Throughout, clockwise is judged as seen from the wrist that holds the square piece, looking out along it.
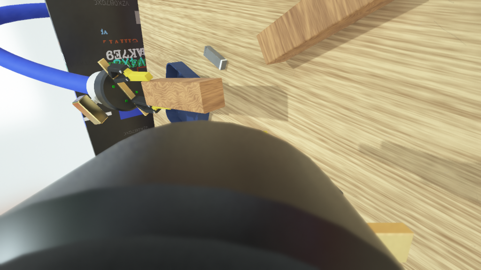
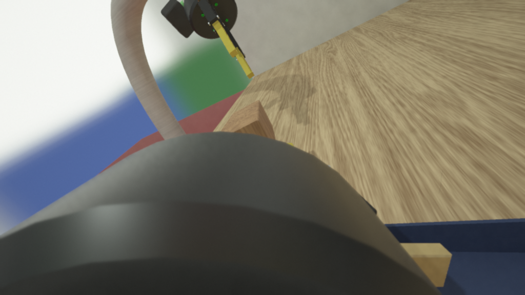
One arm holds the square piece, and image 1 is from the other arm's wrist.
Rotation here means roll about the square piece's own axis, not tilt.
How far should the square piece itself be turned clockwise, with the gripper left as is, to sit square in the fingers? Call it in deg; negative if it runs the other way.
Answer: 27.4
